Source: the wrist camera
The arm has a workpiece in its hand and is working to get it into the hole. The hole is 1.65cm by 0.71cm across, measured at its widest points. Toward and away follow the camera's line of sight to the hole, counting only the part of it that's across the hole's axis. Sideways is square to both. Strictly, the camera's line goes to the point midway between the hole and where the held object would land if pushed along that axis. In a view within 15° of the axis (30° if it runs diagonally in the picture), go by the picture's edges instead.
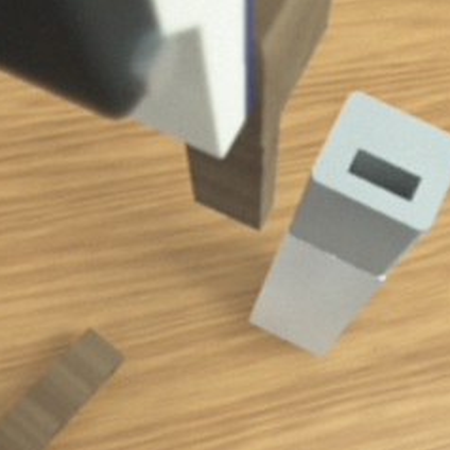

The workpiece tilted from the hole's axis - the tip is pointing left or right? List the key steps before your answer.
Tip at [233, 203]
20 mm back along its center line: [232, 162]
If it were straight, that would be at [240, 165]
The difference has a component of 9.1 px left
At about 5.1 px/mm, that's 9.1 / 5.1 = 1.8 mm
Its tail end leans asin(1.8 / 20) = 5° that way, so its tip points right
Answer: right
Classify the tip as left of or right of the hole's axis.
left
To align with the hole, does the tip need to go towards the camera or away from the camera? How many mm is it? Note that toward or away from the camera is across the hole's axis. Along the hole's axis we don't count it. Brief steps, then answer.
Tip at [233, 203], hole at [384, 174]
Gap along the axis ≈ 5.1 mm
Pushed straight in, it lands at [232, 212]
Its miss has a component of 93.1 px towards the camera
Scale that way ≈ 4.0 px/mm
Offset = 93.1 / 4.0 = 23.3 mm
Answer: away, 23.3 mm
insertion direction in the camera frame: [-0.06, 0.26, 0.96]
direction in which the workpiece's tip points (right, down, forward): [0.02, 0.29, 0.96]
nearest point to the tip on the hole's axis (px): [390, 165]
